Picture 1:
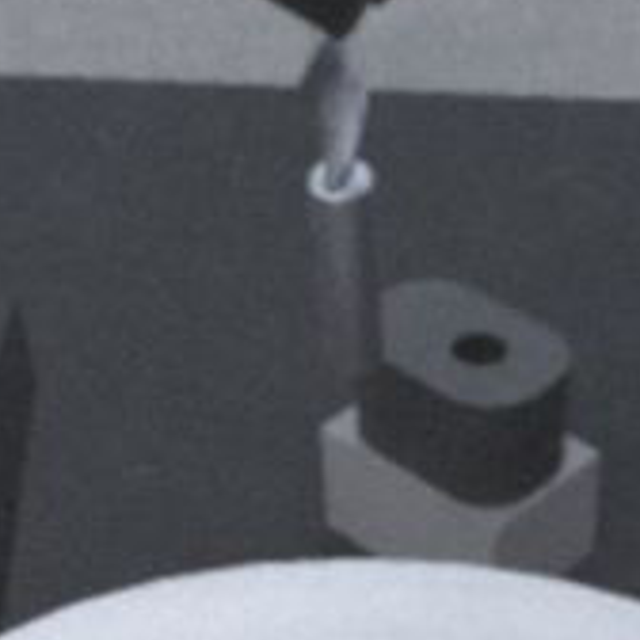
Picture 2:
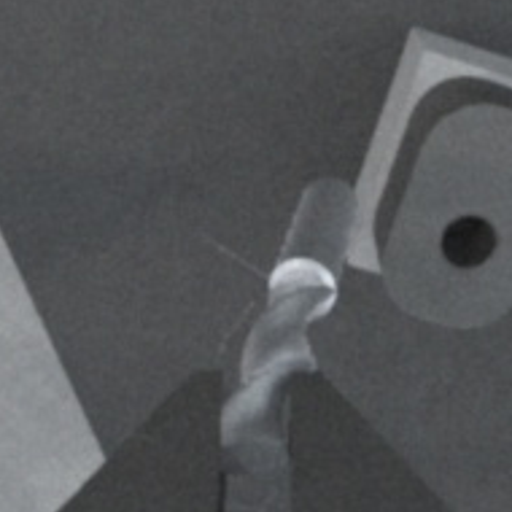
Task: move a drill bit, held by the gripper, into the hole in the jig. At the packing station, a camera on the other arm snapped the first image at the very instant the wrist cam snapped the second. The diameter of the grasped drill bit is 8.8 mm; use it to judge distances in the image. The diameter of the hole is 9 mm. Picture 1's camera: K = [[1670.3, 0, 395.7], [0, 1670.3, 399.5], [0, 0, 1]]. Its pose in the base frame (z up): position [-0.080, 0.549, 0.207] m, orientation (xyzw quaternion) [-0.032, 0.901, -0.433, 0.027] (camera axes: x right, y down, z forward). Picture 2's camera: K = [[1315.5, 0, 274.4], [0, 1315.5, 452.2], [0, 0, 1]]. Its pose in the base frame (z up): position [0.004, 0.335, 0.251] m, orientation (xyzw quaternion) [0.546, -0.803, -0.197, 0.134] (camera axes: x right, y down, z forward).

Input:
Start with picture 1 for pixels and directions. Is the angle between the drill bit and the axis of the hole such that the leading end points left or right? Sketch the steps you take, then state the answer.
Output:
Leading end at x=357, y=359
50 mm back along its center line: x=331, y=88
If it were straight, that would be at x=344, y=59
The difference has a component of 12.0 px left
At about 7.62 px/mm, that's 12.0 / 7.62 = 1.6 mm
Its tail end leans asin(1.6 / 50) = 2° that way, so its leading end points right
=> Right
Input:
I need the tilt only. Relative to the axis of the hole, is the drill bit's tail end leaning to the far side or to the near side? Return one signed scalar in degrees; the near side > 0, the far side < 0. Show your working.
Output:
Leading end at x=357, y=359
50 mm back along its center line: x=331, y=88
If it were straight, that would be at x=344, y=59
The difference has a component of 25.5 px to the near side
At about 3.6 px/mm, that's 25.5 / 3.6 = 7.1 mm
Its tail end leans asin(7.1 / 50) = 8° that way, so its leading end points to the far side
=> 8
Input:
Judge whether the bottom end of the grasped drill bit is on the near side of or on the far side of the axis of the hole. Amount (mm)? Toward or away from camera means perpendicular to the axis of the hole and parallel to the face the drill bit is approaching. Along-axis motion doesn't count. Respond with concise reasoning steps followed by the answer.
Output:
Picture 1: leading end at x=357, y=359, hole at x=480, y=347
Picture 2: leading end at x=330, y=203, hole at x=468, y=243
Let g be the gap along the axis, d the offset away from picture 1's camera, and s the offset to the right in picture 1
s ≈ -19.2 mm
In picture 1 it looks -2.1 mm out along the axis: 0.8 g + 0.6 d + 0.03 s = -2.1
In picture 2 it looks -17.1 mm across the axis (right is positive): 1.0 d + 0.03 s = -17.1
Solving: g = 10.5 mm, d = -16.5 mm
=> Near side, 16.5 mm
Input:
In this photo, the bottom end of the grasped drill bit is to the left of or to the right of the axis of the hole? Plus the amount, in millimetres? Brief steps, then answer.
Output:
Leading end at x=357, y=359, hole at x=480, y=347
Gap along the axis ≈ 10.5 mm
Pushed straight in, it lands at x=359, y=413
Its miss has a component of 121.0 px left
Scale that way ≈ 6.29 px/mm
Offset = 121.0 / 6.29 = 19.2 mm
=> Left, 19.2 mm
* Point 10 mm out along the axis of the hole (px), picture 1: x=480, y=297
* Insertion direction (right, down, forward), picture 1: [0.02, 0.78, 0.62]
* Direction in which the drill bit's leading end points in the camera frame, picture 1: [0.05, 0.68, 0.73]
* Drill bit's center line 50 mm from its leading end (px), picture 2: x=286, y=337
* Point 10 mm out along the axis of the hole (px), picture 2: x=477, y=264
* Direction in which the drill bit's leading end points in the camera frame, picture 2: [0.14, -0.49, 0.86]
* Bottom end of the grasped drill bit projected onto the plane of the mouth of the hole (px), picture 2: x=327, y=184
